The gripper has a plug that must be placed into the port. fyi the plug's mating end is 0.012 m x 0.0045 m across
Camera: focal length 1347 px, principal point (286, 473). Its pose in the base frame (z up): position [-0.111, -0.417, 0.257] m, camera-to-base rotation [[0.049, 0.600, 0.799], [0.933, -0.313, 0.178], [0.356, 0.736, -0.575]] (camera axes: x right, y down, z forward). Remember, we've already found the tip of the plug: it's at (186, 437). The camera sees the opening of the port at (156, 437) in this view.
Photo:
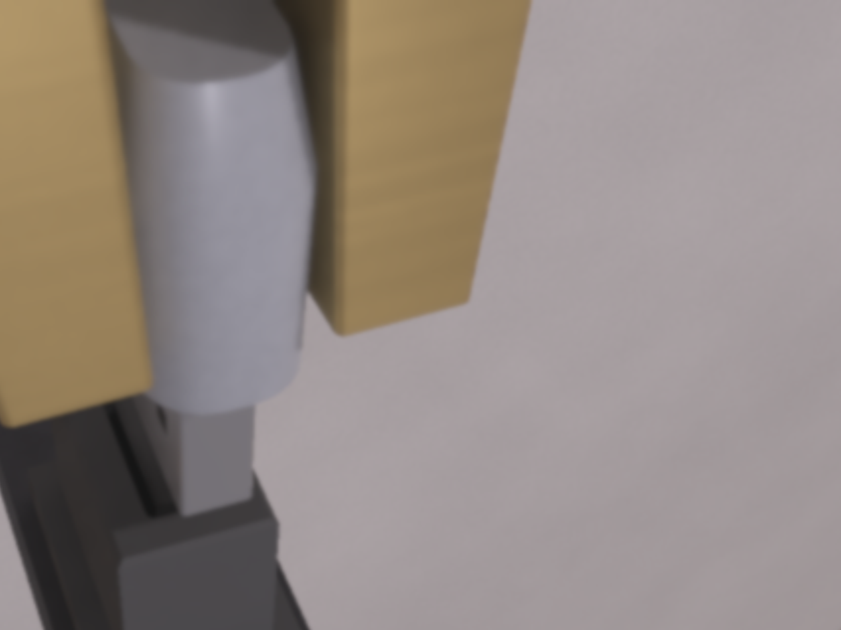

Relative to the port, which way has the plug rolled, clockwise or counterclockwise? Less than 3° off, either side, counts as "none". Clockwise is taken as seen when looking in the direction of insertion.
none

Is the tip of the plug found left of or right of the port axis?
Right

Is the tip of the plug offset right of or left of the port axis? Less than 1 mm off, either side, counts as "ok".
Right

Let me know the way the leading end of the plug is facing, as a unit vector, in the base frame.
[0.99, -0.10, 0.00]

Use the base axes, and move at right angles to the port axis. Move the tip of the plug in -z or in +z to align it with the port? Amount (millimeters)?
3.2 mm -z

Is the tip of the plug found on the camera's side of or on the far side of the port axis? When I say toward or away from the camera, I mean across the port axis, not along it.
Camera's side

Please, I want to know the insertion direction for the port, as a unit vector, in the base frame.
[0.99, -0.10, 0.00]

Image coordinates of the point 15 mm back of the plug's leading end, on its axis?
(182, 253)

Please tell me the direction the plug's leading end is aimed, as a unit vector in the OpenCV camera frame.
[-0.05, 0.63, 0.78]

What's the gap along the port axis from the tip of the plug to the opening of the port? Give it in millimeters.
3.2 mm

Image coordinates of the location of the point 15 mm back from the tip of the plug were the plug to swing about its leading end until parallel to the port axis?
(182, 253)

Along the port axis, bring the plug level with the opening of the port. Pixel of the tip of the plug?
(186, 469)

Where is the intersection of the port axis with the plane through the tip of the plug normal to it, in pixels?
(154, 404)
